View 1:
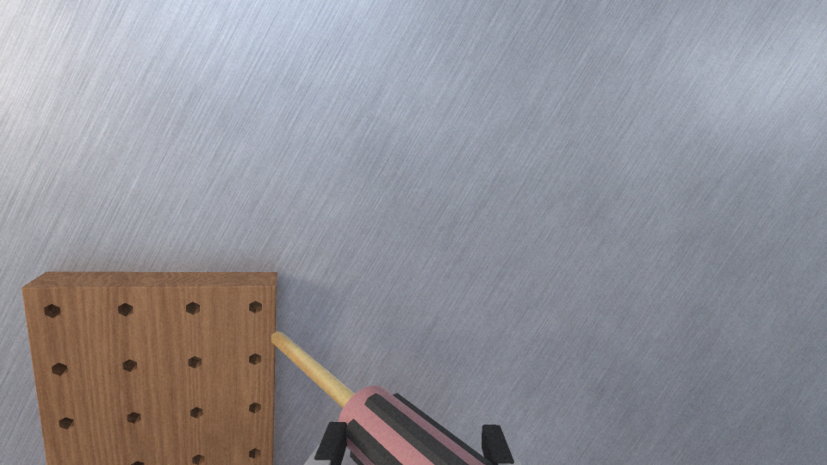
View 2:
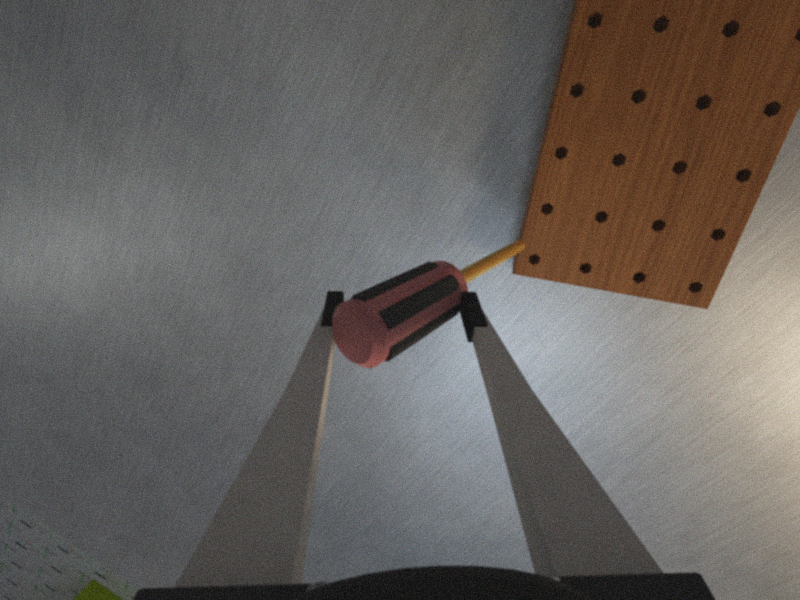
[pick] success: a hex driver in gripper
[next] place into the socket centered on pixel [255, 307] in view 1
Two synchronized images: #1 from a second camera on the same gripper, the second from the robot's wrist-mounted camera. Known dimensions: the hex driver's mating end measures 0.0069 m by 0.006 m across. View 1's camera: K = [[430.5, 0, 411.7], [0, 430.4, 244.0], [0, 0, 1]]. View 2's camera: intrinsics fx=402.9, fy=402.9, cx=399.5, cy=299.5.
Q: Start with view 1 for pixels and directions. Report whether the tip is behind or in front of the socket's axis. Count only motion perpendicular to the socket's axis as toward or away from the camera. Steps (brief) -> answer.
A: View 1: tip at (276, 336), socket at (255, 307)
View 2: tip at (520, 245), socket at (534, 259)
Let g be the gap along the axis, d the offset away from view 1's camera, and s the offset to the right in view 1
s ≈ 12.0 mm
In view 1 it looks 13.8 mm out along the axis: 0.4 g + 0.91 d - 0.06 s = 13.8
In view 2 it looks -9.9 mm out along the axis: 0.27 g - 0.84 d - 0.46 s = -9.9
Solving: g = 14.1 mm, d = 9.8 mm
Answer: behind
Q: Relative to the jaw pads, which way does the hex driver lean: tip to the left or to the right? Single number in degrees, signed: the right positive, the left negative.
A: -40
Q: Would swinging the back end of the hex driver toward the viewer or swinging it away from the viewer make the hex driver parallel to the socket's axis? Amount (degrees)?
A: away, 6 deg
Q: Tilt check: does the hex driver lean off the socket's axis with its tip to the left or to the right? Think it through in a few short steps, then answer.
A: Tip at (276, 336)
50 mm back along its center line: (323, 378)
If it were straight, that would be at (274, 394)
The difference has a component of 47.9 px to the right
At about 2.48 px/mm, that's 47.9 / 2.48 = 19.3 mm
Its back end leans asin(19.3 / 50) = 23° that way, so its tip points to the left
Answer: left
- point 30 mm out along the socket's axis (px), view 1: (251, 333)
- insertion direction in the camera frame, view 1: [-0.27, -0.27, 0.92]
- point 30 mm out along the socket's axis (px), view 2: (537, 274)
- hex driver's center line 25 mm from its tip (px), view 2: (501, 255)
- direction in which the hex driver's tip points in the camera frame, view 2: [0.61, -0.32, 0.73]
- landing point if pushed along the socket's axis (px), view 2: (519, 239)
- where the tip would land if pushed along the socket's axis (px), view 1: (277, 324)
